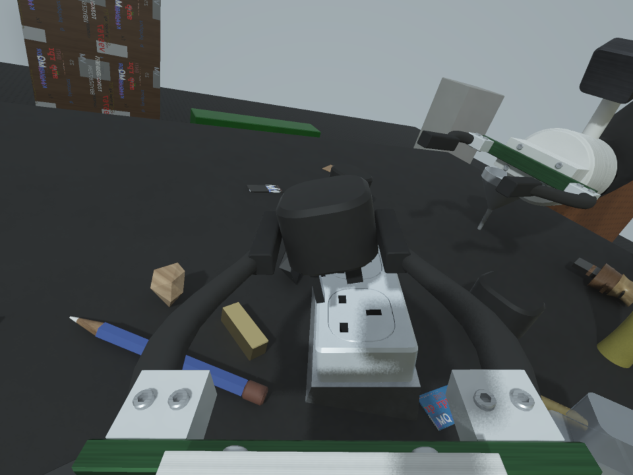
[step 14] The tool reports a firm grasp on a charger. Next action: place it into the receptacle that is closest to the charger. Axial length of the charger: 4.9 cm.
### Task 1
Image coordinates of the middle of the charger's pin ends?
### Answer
x=340, y=283
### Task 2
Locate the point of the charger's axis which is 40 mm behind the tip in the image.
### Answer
x=326, y=210
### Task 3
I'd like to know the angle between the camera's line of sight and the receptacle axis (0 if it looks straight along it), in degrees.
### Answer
46°
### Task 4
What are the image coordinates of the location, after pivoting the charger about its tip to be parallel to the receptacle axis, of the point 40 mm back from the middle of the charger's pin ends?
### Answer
x=340, y=212
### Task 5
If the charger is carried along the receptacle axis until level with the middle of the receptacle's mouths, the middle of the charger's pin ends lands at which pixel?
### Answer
x=340, y=321
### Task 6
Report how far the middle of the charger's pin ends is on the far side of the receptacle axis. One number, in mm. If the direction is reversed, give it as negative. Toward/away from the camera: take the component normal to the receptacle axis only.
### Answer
-7.8
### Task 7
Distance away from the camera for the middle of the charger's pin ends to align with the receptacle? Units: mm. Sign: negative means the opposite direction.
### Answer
7.8
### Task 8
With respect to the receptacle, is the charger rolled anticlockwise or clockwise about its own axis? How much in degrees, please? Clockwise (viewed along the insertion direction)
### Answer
0°
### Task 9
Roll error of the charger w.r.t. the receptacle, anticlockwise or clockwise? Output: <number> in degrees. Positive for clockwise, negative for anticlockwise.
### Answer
0
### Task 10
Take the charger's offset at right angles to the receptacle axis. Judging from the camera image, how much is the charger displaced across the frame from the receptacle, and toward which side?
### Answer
10.8 mm toward the left
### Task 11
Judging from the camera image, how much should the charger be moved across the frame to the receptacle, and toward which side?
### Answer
10.8 mm toward the right
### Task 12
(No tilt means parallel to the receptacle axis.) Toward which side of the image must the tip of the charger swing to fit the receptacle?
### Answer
Left
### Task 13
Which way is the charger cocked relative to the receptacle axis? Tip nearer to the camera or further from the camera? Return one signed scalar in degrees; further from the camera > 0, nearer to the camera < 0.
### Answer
-5
